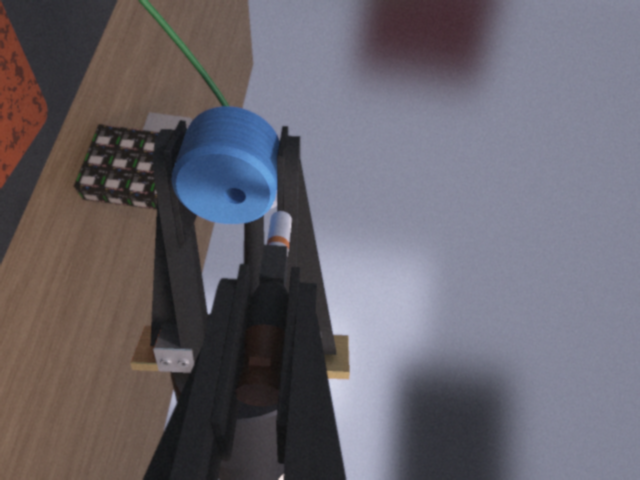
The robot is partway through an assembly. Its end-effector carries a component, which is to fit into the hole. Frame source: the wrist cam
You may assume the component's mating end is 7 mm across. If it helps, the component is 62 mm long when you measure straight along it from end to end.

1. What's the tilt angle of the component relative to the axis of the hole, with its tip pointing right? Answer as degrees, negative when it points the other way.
+1
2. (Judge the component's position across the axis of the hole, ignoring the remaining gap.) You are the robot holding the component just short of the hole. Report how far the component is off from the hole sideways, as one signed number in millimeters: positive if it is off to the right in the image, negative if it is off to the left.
+16 mm
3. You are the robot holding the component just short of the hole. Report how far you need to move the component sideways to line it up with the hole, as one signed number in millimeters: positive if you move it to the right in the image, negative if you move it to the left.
-16 mm
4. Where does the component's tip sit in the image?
(281, 218)
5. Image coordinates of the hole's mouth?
(235, 196)
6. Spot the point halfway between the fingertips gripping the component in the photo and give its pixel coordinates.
(271, 290)
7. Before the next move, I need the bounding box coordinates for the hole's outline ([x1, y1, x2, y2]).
[224, 187, 245, 203]
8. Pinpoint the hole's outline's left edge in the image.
(224, 194)
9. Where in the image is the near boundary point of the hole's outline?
(235, 188)
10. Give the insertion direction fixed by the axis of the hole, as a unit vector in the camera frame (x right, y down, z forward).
[0.02, -0.73, 0.68]
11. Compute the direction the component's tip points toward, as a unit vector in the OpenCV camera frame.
[0.04, -0.73, 0.68]
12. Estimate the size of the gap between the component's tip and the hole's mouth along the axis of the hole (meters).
0.010 m
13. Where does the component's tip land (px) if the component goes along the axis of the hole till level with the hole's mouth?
(283, 197)
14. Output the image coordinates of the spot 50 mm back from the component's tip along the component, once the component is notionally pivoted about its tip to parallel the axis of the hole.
(266, 353)
